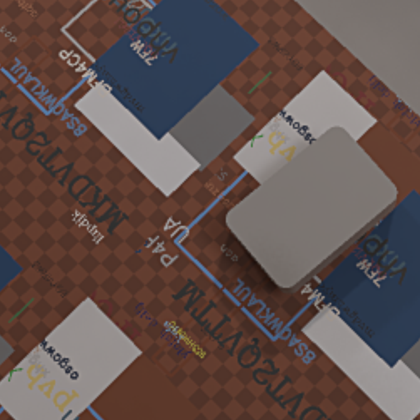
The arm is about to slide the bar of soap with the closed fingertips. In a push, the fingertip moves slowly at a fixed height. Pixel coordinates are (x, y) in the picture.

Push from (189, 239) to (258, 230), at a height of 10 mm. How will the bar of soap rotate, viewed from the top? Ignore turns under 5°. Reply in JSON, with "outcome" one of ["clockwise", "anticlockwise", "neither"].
{"outcome": "neither"}
